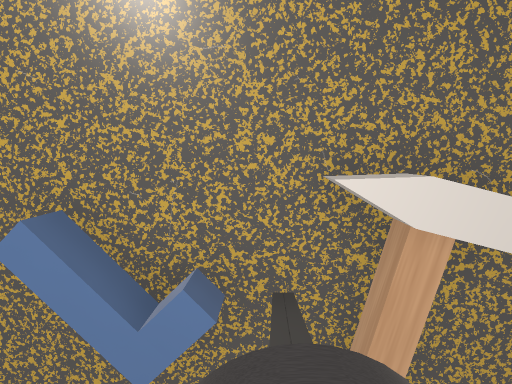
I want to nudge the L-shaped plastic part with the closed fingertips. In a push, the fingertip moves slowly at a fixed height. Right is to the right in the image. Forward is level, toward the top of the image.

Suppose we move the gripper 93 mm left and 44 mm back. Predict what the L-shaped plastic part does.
It slides, and turns clockwise by about 10° (seen from above).

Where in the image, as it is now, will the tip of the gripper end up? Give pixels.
[142, 356]

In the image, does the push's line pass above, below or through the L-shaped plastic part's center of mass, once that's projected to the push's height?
Below it
